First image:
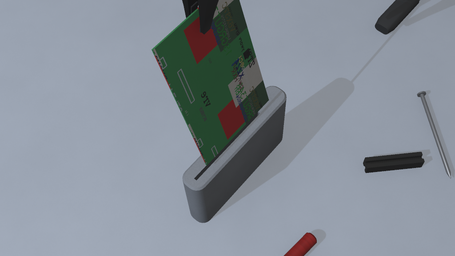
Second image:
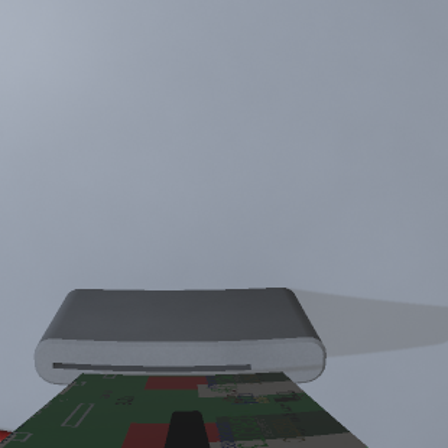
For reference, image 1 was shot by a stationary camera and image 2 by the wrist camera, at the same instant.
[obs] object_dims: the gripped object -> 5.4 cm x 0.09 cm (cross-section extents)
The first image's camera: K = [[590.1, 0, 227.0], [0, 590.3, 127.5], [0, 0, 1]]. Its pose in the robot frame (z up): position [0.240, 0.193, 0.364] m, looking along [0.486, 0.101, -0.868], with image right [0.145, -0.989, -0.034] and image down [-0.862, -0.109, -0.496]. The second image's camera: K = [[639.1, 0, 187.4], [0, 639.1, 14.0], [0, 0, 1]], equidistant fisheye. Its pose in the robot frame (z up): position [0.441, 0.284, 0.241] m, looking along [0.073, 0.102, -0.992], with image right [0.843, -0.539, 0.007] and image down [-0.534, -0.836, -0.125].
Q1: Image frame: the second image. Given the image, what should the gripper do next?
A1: Swing the gripped object's rear end 17 degrees farther from the camera, pivoting on its tip. Move the gripped object 8.5 mm left. Then guide it straight in.
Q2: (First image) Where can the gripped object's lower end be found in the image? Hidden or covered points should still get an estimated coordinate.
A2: (238, 131)
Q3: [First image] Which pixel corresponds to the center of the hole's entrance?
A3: (228, 144)
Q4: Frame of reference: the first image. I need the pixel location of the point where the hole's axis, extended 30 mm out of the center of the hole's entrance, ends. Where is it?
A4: (226, 117)
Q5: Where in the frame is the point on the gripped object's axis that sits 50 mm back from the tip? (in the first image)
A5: (214, 68)
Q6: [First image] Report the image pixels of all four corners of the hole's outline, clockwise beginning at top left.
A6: (257, 112), (259, 113), (197, 179), (194, 177)
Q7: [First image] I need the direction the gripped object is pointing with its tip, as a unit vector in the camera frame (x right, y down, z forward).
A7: [0.25, 0.63, 0.73]
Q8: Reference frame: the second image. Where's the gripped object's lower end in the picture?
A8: (182, 376)
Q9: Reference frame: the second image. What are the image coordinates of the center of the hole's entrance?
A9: (151, 368)
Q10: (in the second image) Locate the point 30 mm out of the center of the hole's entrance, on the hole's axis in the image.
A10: (145, 419)
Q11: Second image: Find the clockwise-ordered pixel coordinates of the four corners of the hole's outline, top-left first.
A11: (54, 362), (249, 364), (249, 370), (54, 368)
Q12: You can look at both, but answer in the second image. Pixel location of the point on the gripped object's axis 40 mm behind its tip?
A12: (181, 404)
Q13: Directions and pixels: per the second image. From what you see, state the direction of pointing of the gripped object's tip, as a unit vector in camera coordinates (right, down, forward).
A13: [0.00, 0.40, 0.92]
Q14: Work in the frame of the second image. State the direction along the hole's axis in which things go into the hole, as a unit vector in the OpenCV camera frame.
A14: [-0.01, 0.12, 0.99]
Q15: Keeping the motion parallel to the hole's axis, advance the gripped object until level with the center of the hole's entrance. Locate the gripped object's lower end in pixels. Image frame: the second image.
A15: (182, 370)
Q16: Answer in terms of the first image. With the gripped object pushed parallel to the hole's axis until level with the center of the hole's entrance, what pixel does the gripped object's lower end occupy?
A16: (238, 135)
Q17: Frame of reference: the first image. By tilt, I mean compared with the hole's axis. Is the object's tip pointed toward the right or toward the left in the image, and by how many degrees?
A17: Toward the right, 12°
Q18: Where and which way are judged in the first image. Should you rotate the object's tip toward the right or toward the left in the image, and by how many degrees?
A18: Toward the left, 12°
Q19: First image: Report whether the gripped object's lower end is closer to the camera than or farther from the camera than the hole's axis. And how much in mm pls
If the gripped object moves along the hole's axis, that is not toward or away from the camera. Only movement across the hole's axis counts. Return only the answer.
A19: Farther, 5.8 mm
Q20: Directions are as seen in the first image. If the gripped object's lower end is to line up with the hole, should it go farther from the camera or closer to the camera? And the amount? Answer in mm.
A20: Closer, 5.8 mm
